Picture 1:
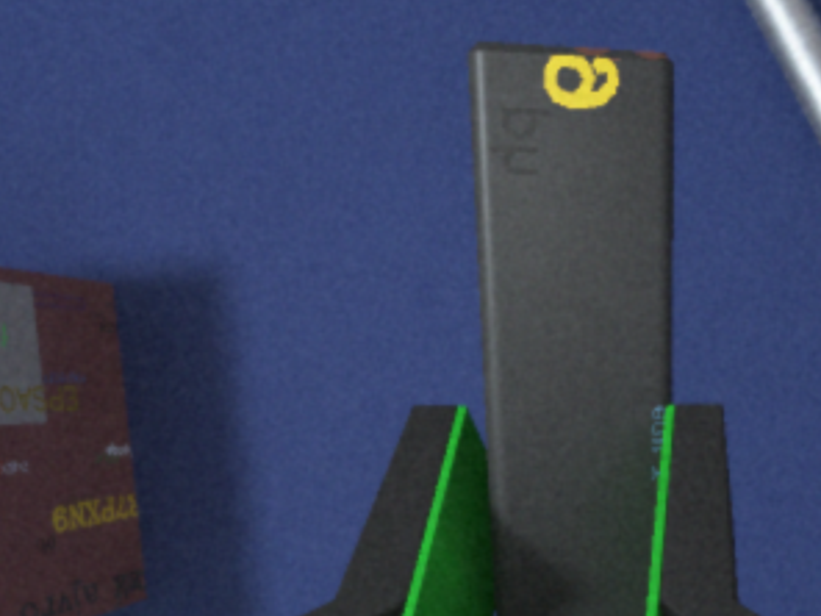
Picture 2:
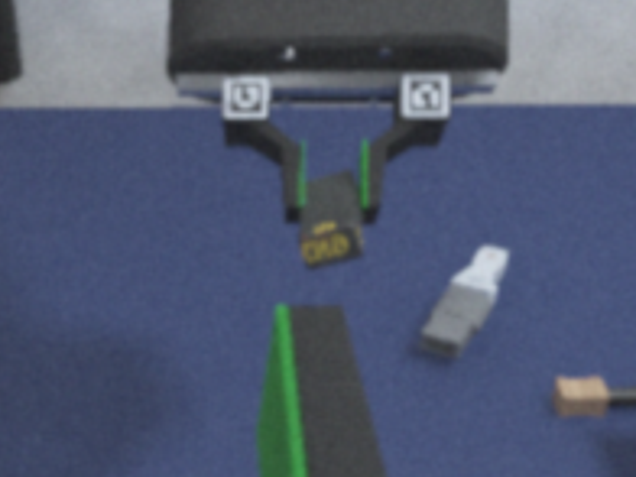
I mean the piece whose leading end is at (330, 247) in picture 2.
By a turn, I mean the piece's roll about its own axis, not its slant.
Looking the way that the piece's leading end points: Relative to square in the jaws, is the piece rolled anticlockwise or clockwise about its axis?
clockwise
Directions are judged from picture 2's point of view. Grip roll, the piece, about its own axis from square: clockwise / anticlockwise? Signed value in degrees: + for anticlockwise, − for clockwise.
18
